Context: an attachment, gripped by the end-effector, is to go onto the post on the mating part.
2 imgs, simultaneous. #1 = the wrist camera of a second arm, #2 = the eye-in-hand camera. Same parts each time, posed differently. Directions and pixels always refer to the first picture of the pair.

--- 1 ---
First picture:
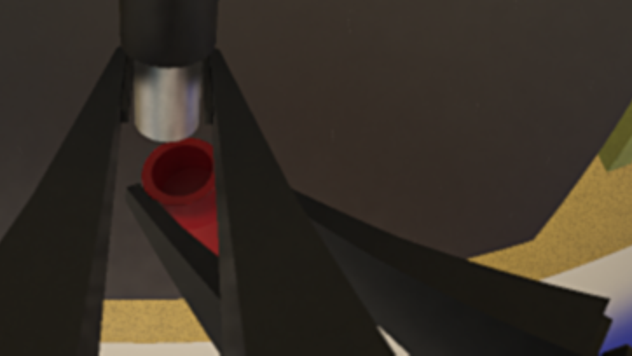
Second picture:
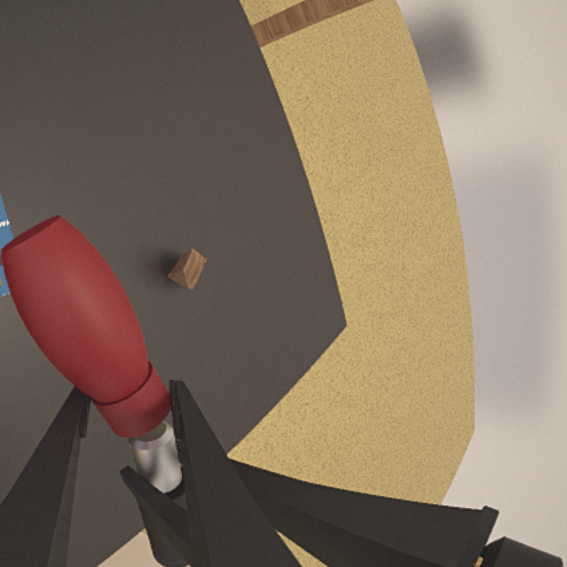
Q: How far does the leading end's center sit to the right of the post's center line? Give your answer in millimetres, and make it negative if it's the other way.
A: 4.0

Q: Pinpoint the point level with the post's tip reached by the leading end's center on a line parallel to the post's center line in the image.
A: (182, 137)

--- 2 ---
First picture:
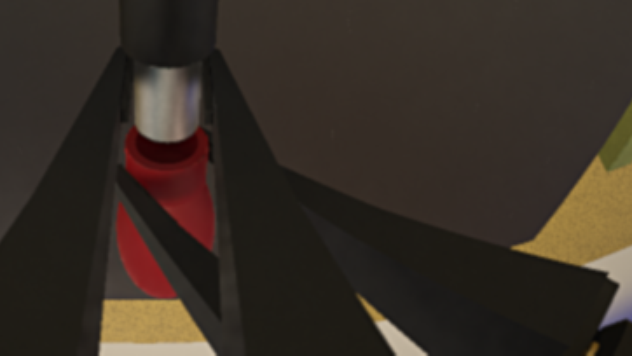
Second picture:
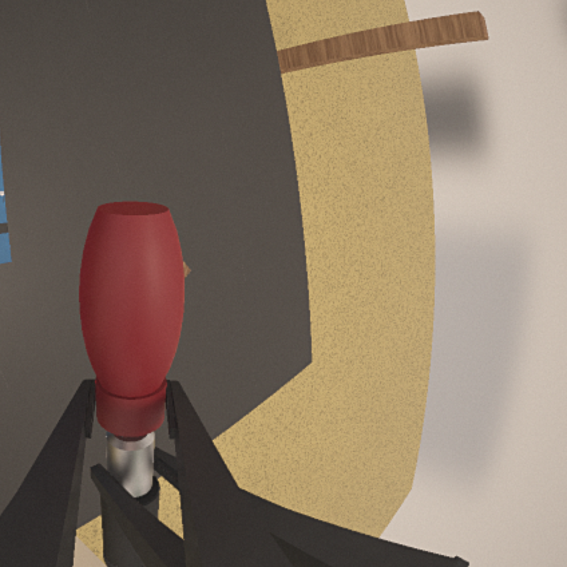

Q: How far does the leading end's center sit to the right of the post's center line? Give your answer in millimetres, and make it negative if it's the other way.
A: 0.0

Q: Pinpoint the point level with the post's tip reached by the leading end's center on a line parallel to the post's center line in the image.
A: (166, 125)

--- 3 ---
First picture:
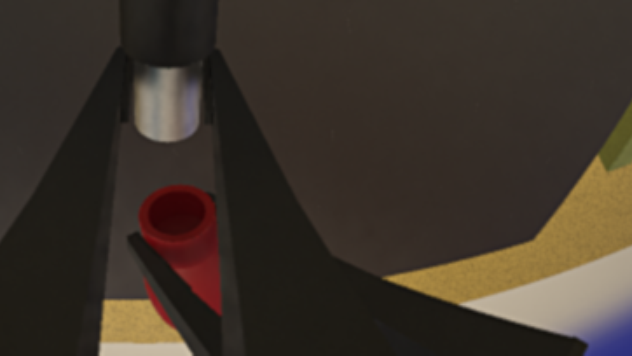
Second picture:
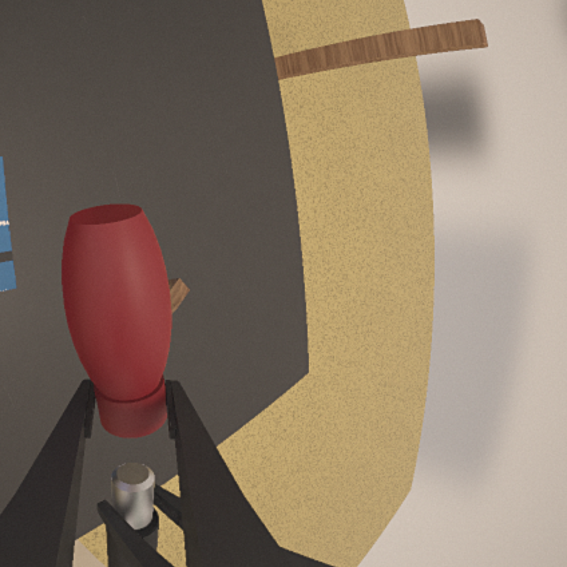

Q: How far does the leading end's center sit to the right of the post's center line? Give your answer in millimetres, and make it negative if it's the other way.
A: 3.0

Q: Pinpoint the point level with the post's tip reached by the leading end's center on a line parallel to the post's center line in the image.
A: (178, 136)
